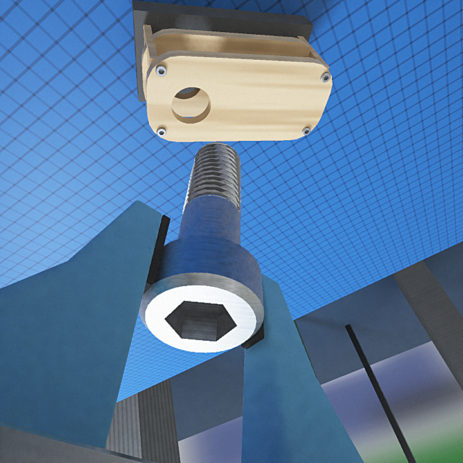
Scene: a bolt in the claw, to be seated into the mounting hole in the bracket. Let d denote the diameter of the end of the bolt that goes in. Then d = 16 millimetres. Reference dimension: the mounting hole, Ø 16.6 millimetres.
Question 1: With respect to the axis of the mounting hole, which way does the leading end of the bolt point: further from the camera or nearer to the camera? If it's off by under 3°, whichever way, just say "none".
further
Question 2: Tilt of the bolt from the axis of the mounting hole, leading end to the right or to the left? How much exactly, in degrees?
12° right
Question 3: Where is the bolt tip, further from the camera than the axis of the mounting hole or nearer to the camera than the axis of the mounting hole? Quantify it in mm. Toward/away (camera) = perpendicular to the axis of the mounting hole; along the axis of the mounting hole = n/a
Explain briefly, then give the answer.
Leading end at [217, 162], mounting hole at [191, 106]
Gap along the axis ≈ 40.3 mm
Pushed straight in, it lands at [196, 99]
Its miss has a component of 4.4 px nearer to the camera
Scale that way ≈ 2.23 px/mm
Offset = 4.4 / 2.23 = 2.0 mm
Final answer: 2.0 mm nearer
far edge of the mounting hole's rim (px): [196, 122]
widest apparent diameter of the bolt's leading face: 43 px
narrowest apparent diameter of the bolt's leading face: 38 px
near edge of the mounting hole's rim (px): [185, 88]
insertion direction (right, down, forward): [-0.23, -0.76, 0.61]
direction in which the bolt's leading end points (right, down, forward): [0.02, -0.64, 0.77]
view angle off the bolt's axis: 29°
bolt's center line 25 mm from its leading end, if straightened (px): [235, 216]
